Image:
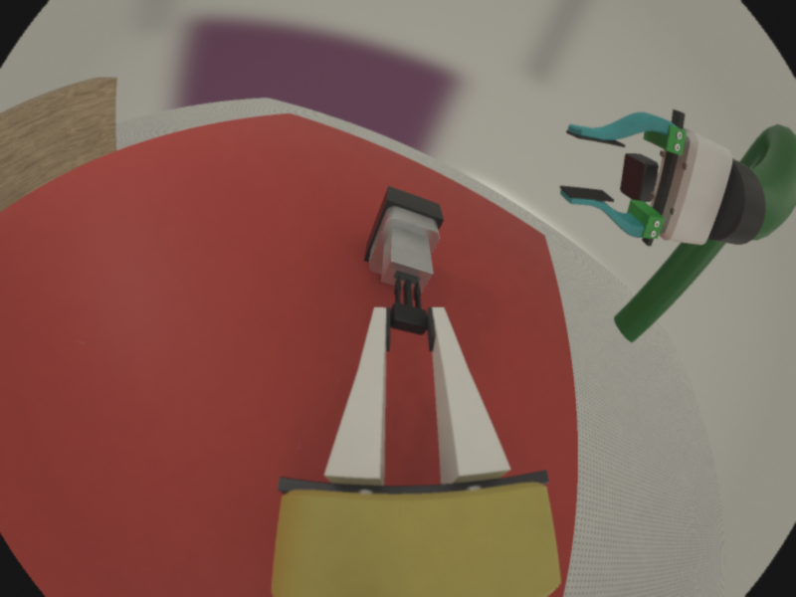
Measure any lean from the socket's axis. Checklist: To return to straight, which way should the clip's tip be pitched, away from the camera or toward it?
The tip should be pitched 2° toward the camera.
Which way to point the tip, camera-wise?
Toward the camera.
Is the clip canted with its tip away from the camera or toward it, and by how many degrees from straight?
Tip away from the camera, 2°
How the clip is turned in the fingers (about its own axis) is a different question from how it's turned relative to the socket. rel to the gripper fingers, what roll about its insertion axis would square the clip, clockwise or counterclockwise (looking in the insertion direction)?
counterclockwise
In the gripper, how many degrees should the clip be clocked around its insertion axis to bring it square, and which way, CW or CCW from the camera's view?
20° CCW
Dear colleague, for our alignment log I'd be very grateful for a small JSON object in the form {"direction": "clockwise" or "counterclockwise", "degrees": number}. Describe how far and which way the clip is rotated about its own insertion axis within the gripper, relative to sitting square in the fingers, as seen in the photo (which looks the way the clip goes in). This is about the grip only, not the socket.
{"direction": "clockwise", "degrees": 20}
